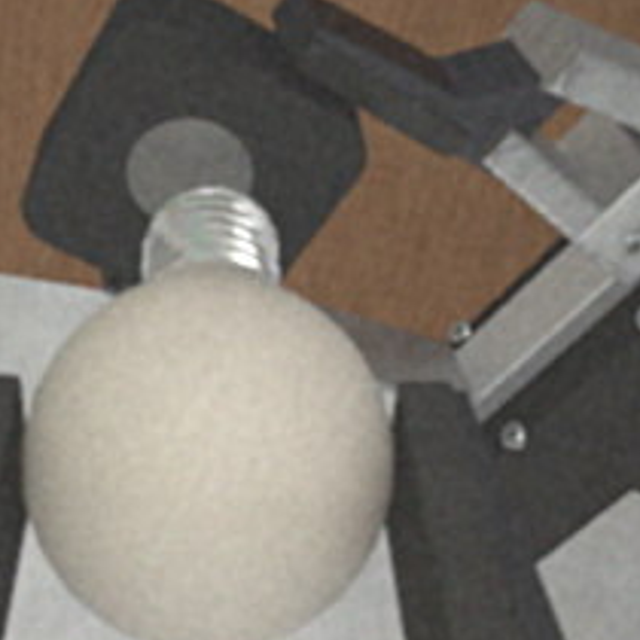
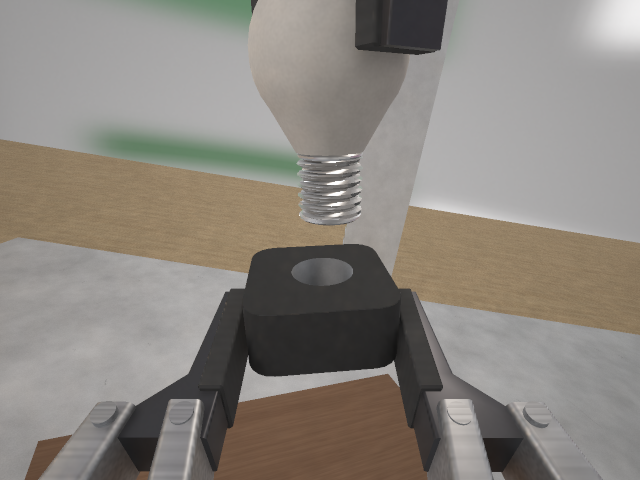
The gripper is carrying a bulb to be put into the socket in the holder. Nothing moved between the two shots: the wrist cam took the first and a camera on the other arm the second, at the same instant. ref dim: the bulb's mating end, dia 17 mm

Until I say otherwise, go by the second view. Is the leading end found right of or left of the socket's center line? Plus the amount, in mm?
right, 2.4 mm
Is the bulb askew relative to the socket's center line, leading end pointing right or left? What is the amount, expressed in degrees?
0°
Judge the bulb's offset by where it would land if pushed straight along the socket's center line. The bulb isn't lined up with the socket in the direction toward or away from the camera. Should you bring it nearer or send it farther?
Farther
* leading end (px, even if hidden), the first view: x=211, y=239
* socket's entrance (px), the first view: x=189, y=175
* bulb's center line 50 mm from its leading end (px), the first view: x=206, y=552
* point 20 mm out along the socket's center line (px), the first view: x=185, y=254
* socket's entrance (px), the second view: x=322, y=270
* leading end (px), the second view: x=330, y=215
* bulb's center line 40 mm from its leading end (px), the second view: x=328, y=46
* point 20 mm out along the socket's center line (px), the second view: x=321, y=204
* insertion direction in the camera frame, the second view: [0.02, 0.93, 0.37]
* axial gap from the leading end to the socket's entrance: 17.5 mm
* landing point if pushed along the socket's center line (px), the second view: x=330, y=274
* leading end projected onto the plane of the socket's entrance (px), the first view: x=212, y=171
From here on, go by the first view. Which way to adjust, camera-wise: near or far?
Far.
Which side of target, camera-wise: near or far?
Near.
